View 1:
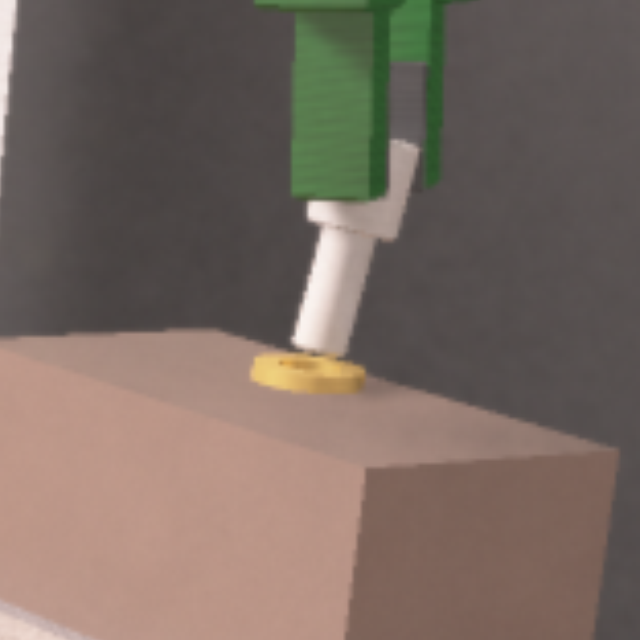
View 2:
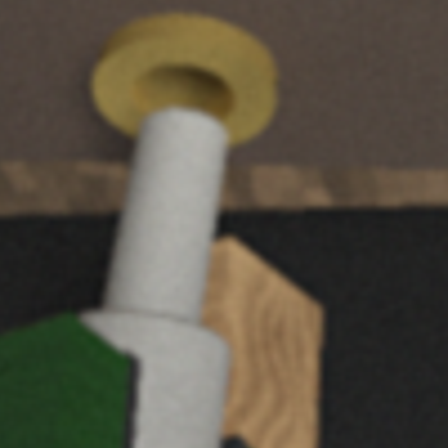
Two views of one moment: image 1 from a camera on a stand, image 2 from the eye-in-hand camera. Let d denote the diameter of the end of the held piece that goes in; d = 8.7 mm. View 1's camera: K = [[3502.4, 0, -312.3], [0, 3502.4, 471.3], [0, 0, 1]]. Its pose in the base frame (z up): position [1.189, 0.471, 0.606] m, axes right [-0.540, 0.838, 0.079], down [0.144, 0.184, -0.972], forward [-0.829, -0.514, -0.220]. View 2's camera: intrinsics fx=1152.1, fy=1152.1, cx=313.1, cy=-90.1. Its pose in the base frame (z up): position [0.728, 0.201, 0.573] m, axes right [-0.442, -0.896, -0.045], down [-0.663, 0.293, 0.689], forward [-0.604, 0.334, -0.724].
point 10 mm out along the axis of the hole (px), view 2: [170, 183]
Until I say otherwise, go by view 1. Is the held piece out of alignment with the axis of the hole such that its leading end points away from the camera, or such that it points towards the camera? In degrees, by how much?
towards, 4°
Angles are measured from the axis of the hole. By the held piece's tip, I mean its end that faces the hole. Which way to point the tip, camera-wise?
Away from the camera.
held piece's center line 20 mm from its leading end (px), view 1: [349, 233]
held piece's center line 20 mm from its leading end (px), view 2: [149, 328]
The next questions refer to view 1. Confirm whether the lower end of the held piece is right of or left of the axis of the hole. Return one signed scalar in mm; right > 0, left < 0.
1
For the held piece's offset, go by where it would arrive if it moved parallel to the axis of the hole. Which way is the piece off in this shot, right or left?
It's off to the right.
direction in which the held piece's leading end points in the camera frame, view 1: [-0.22, 0.96, 0.18]
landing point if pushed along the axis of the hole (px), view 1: [316, 364]
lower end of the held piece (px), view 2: [185, 125]
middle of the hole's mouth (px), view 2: [183, 97]
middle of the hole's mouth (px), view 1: [309, 365]
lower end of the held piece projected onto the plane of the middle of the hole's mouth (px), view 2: [187, 107]
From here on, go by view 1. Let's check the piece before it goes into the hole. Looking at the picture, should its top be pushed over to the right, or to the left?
Left
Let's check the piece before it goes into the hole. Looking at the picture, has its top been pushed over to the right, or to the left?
Right
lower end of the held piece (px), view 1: [318, 351]
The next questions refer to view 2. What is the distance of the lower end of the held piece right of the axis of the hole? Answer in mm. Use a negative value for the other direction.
1
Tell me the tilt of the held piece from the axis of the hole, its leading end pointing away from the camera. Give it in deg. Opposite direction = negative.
-9
